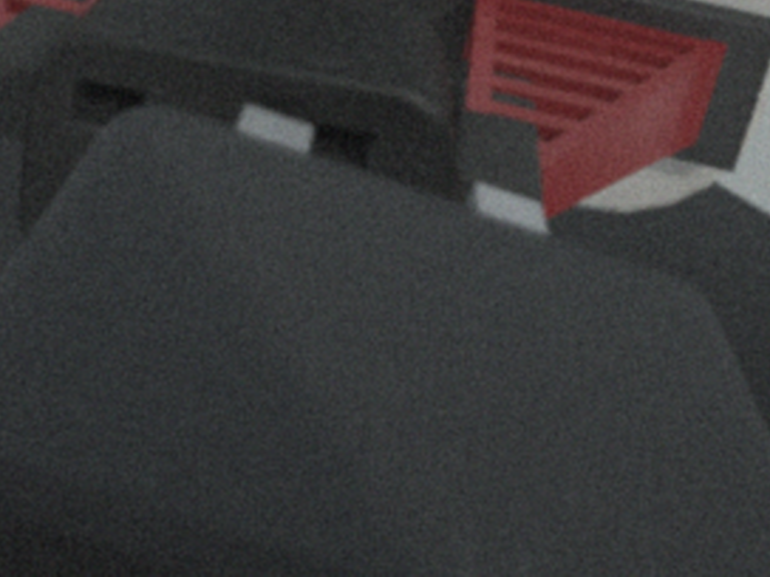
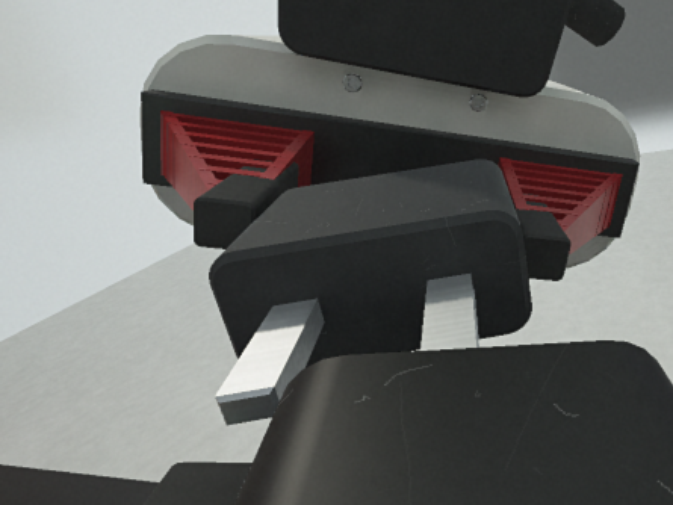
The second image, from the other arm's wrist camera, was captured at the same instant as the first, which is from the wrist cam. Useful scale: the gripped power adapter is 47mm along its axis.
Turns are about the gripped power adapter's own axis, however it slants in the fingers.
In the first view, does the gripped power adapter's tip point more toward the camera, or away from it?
Away
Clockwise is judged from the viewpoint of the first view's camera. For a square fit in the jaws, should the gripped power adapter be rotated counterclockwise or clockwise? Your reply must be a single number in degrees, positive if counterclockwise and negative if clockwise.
+18
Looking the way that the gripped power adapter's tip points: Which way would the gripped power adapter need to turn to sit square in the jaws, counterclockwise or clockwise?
Counterclockwise
